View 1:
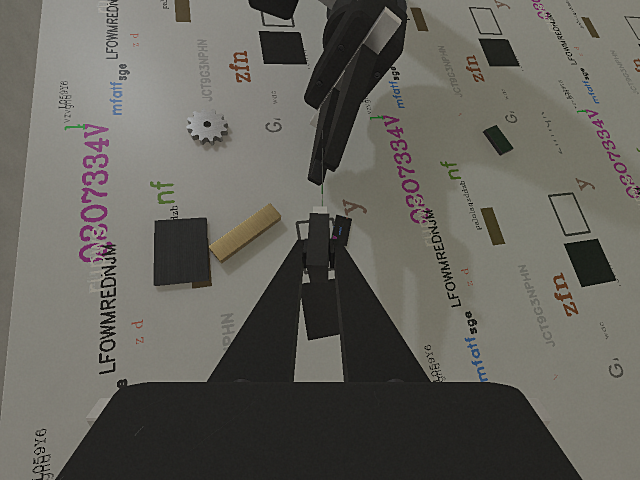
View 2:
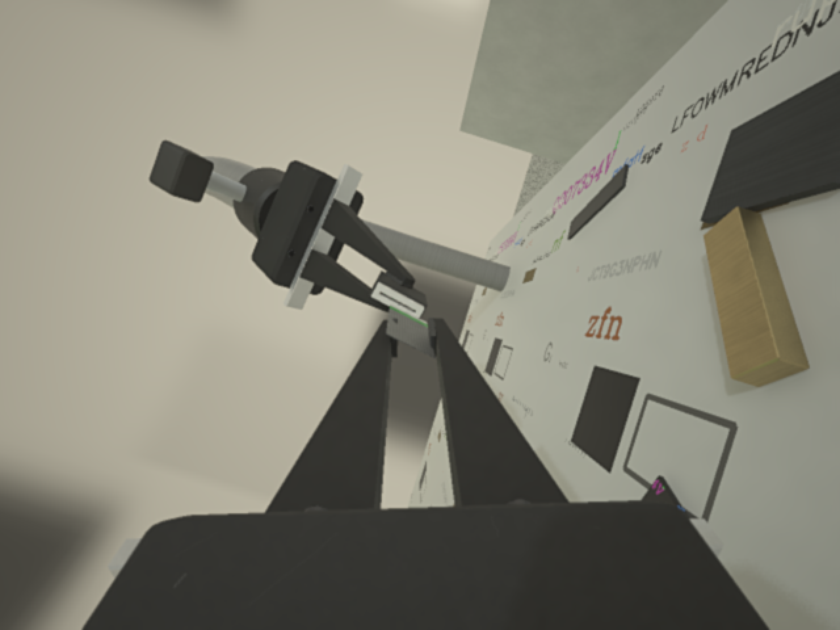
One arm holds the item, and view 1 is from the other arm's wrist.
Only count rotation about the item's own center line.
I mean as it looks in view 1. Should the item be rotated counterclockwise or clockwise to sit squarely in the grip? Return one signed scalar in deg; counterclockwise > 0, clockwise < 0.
-29.6
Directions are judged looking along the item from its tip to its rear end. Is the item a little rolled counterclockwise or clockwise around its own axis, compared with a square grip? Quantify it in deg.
Counterclockwise, 29.6 degrees
